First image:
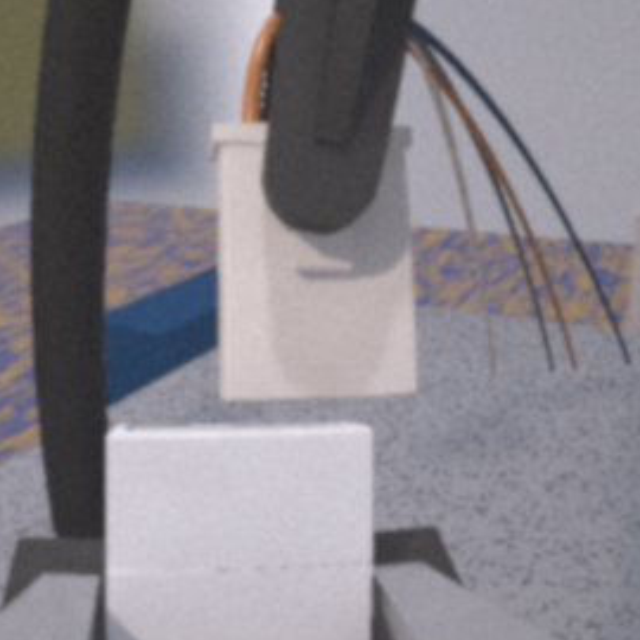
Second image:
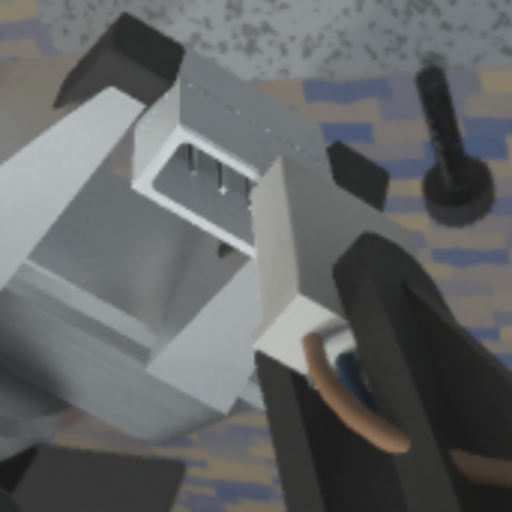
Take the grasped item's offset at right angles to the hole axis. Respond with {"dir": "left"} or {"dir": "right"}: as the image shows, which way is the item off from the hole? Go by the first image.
{"dir": "right"}
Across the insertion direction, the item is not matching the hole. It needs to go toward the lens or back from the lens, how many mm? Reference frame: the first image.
Toward the lens, 7.5 mm.
